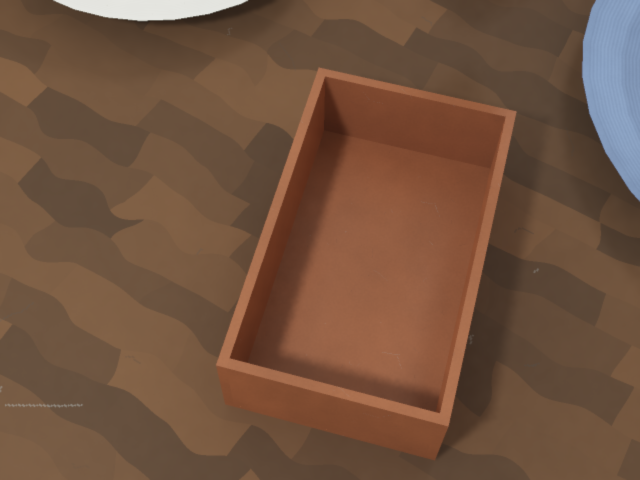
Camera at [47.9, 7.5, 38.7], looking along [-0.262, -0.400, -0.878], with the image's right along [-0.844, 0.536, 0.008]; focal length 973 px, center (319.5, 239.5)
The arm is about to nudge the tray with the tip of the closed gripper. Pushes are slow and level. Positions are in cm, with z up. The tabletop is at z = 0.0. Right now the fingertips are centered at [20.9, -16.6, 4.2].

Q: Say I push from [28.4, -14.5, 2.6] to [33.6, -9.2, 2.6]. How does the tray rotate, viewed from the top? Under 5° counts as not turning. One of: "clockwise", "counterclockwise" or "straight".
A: straight
